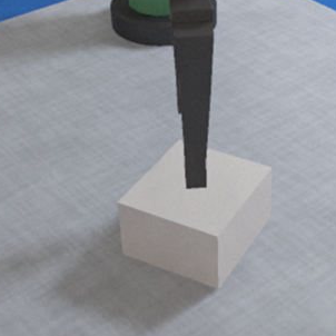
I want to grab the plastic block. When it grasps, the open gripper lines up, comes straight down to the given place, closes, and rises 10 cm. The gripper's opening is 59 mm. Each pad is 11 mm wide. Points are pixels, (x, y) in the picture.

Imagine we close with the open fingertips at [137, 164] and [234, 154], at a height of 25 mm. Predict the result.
It slips out as the fingers close.
